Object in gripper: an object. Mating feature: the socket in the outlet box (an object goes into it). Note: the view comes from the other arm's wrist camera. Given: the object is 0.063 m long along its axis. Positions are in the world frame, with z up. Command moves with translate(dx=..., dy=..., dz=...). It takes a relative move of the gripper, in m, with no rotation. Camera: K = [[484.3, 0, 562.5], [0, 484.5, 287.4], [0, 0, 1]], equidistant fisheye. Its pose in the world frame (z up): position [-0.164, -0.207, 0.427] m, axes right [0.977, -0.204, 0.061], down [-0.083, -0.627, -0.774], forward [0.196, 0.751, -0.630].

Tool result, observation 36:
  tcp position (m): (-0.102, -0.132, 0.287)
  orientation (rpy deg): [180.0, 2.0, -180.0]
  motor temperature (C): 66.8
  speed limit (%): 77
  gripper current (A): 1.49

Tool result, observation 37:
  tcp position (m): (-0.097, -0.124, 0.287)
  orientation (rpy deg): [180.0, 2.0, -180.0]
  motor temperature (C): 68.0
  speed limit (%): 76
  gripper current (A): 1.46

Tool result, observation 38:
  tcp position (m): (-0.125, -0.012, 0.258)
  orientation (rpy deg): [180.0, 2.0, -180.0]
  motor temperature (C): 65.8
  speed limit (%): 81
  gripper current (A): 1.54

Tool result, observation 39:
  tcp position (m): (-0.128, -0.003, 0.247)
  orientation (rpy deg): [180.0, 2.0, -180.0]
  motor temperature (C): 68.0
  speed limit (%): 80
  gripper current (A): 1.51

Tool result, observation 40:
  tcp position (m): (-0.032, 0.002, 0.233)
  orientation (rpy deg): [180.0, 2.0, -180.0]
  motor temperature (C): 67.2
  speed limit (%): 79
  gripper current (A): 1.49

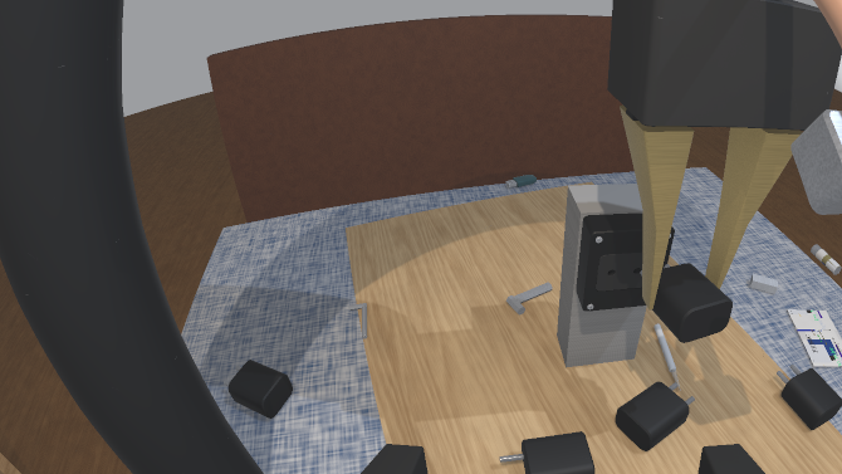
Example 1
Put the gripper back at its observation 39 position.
translate(dx=-0.096, dy=-0.005, dz=0.014)

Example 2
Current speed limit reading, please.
79%

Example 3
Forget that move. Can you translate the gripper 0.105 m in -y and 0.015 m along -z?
translate(dx=0.000, dy=-0.105, dz=-0.015)
